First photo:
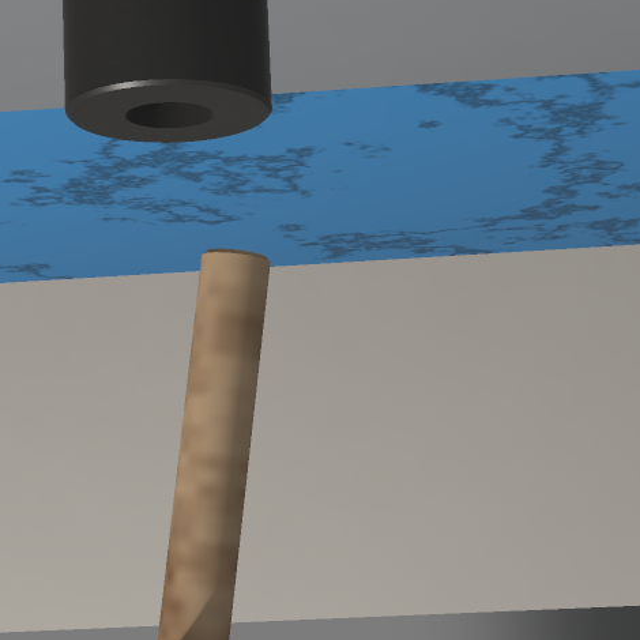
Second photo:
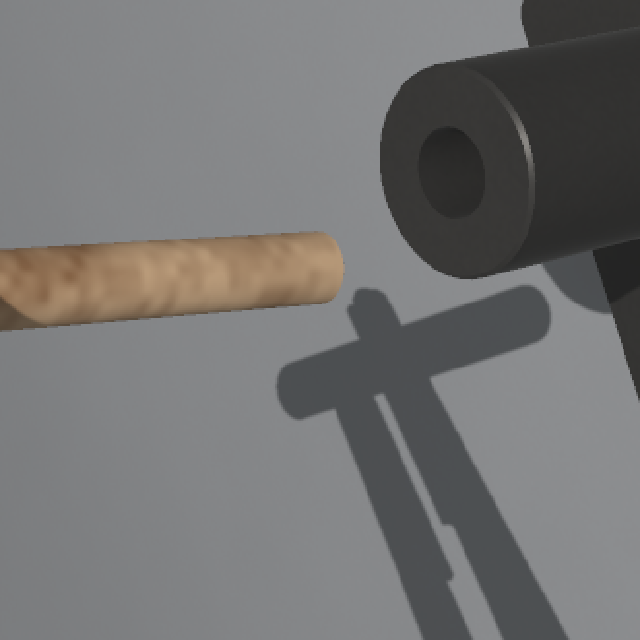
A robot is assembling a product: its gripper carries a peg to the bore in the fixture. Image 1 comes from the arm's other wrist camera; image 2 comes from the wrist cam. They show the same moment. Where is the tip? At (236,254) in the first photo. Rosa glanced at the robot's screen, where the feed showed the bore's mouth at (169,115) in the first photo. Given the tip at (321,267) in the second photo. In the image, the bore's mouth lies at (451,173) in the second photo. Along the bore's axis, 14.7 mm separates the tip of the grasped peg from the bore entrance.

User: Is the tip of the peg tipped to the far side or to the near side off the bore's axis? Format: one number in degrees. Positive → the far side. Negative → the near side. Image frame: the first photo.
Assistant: -2
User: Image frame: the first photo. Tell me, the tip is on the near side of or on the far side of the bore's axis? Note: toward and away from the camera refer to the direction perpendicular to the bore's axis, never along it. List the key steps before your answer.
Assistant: The first photo: tip at (236,254), bore at (169,115)
The second photo: tip at (321,267), bore at (451,173)
Let g be the gap along the axis, d the offset away from the first photo's camera, and s the offset to the right in the first photo
s ≈ 6.0 mm
In the first photo it looks 13.3 mm out along the axis: 0.96 g + 0.29 d - 0.01 s = 13.3
In the second photo it looks 5.9 mm across the axis (down is positive): -0.77 d + 0.64 s = 5.9
Solving: g = 14.7 mm, d = -2.7 mm
Answer: Near side
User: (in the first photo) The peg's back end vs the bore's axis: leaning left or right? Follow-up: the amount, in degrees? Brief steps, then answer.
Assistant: Tip at (236,254)
30 mm back along its center line: (201,568)
If it were straight, that would be at (248,570)
The difference has a component of 47.2 px left
At about 10.73 px/mm, that's 47.2 / 10.73 = 4.4 mm
Its back end leans asin(4.4 / 30) = 8° that way, so its tip points right
Answer: Left, 8 degrees
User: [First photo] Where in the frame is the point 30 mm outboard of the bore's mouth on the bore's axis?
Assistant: (179,418)
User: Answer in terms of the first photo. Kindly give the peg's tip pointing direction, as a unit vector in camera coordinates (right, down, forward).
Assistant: [0.10, -0.99, 0.11]
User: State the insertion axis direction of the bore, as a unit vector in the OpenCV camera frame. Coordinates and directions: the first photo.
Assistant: [-0.05, -0.99, 0.13]
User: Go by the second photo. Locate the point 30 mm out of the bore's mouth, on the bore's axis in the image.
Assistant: (190,230)
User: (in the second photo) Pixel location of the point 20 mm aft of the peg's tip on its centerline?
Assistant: (149,279)
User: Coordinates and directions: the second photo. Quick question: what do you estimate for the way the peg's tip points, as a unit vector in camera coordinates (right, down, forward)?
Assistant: [0.84, -0.07, 0.54]
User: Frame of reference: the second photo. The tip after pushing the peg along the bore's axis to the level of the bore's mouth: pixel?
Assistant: (442,238)
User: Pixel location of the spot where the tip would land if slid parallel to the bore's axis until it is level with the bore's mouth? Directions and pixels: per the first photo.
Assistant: (230,106)
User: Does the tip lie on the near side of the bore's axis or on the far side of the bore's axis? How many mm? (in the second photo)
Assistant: Far side, 3.1 mm
